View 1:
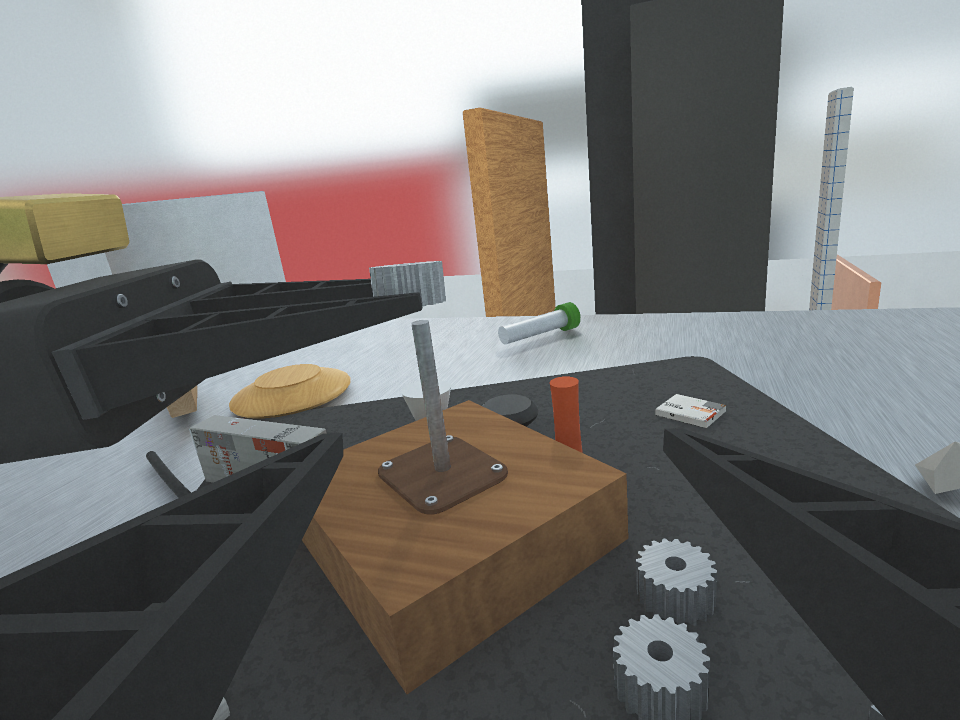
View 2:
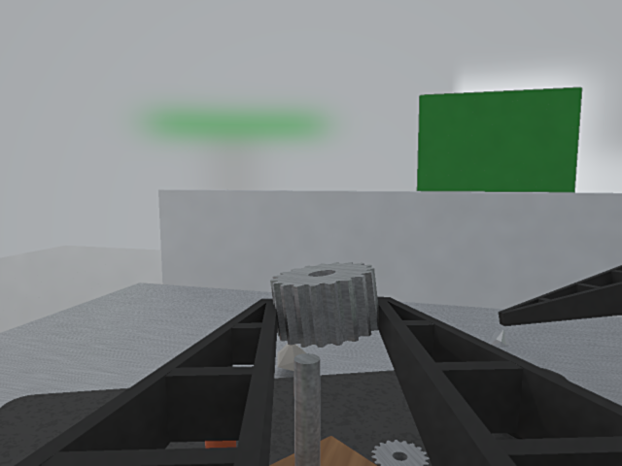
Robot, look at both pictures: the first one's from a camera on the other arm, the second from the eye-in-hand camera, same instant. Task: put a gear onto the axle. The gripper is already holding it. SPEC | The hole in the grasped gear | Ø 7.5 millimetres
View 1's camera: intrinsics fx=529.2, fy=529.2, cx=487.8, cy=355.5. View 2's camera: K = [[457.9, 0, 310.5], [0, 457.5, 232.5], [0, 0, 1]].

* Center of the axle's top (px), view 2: x=306, y=358
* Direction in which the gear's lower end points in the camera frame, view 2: [0.12, 0.99, 0.11]
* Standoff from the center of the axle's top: 9.1 mm
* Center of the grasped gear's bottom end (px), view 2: x=328, y=328
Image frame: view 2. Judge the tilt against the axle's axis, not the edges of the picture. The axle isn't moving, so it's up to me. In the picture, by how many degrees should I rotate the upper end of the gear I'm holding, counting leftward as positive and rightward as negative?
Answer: -7°
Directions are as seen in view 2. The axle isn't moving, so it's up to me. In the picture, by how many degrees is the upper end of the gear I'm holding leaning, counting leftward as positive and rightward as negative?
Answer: 7°
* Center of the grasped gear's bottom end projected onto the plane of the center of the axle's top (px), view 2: x=328, y=360
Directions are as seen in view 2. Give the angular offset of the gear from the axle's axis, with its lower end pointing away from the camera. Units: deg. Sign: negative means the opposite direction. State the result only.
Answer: -1
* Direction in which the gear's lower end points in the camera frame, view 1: [0.09, 0.97, 0.21]
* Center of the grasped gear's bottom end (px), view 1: x=410, y=304
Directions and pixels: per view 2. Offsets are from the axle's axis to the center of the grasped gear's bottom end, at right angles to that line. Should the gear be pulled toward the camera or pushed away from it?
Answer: pushed
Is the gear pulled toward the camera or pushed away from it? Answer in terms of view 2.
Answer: pulled
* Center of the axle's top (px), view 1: x=420, y=322
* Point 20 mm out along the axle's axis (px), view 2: x=306, y=288
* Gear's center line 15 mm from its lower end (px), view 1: x=406, y=265
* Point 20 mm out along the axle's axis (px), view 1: x=412, y=273
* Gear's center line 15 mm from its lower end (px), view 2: x=322, y=274
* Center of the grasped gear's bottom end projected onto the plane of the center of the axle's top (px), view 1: x=414, y=326
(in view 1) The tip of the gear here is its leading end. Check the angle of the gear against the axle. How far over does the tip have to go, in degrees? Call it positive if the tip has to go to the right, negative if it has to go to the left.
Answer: +2°
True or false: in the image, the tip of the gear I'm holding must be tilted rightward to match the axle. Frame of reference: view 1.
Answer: True
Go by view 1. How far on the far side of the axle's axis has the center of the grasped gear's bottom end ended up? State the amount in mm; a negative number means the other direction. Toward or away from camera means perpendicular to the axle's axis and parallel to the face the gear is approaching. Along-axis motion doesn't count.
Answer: -5.6
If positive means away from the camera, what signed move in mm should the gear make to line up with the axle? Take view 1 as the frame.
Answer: +5.6 mm
